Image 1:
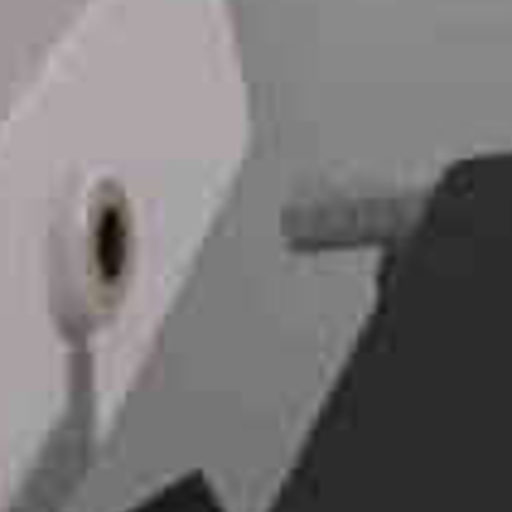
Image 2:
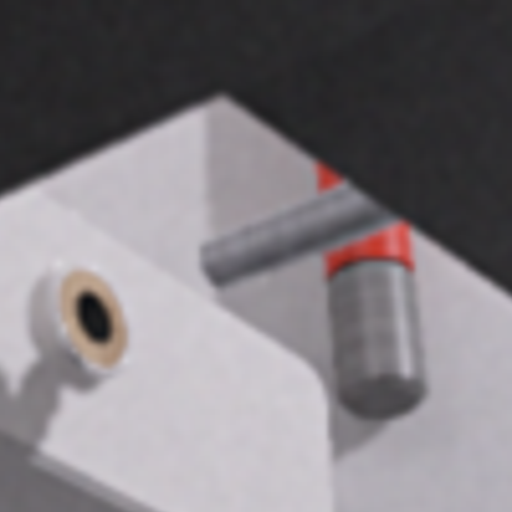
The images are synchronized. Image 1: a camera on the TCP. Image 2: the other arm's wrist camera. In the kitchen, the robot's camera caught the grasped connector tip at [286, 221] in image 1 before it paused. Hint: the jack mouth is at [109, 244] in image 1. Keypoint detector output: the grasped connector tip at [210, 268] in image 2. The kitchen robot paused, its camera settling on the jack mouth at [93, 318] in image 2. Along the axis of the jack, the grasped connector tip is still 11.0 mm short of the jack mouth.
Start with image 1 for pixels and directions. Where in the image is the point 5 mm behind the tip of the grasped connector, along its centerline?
[366, 213]

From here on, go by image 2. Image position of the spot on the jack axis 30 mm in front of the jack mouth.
[440, 171]

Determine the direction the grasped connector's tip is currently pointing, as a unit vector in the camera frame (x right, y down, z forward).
[-0.75, 0.27, 0.61]

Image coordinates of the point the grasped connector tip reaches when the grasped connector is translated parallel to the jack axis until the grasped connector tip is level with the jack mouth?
[94, 317]

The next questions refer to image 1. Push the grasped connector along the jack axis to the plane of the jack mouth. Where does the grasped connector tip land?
[109, 243]

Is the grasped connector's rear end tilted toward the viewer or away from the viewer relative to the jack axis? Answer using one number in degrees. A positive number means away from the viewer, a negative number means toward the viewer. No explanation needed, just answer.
1

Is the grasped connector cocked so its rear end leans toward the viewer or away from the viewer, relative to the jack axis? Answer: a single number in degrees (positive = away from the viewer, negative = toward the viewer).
1
